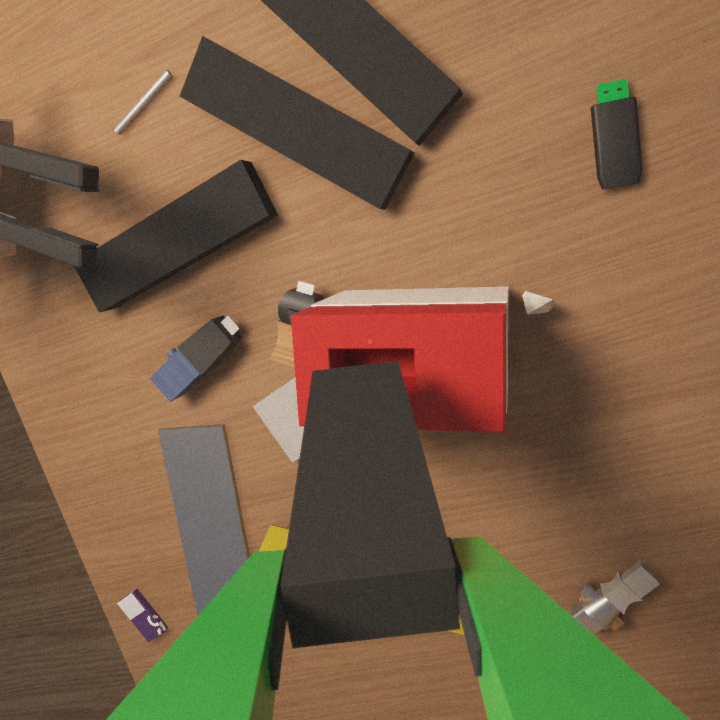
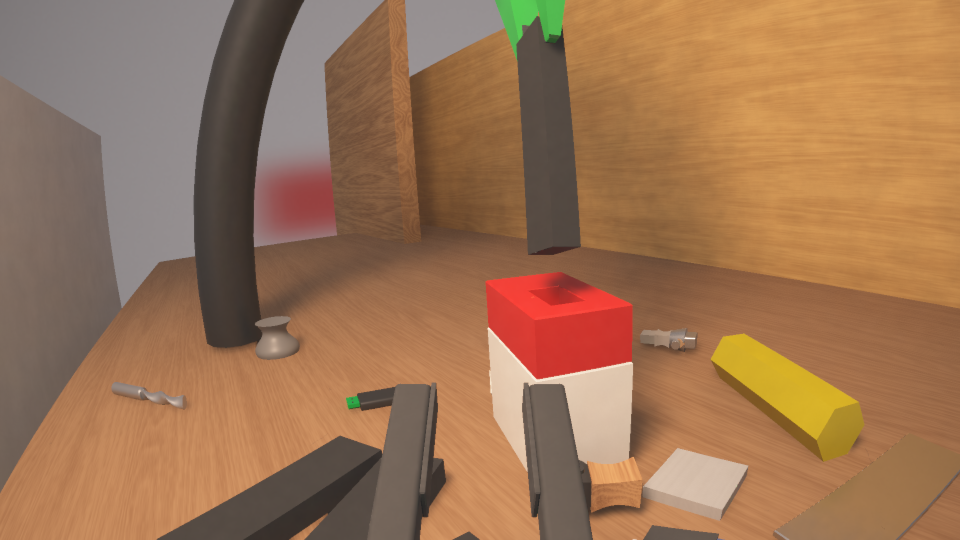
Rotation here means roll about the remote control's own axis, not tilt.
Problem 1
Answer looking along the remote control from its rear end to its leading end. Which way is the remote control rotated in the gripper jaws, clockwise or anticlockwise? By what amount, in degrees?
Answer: Anticlockwise, 3°
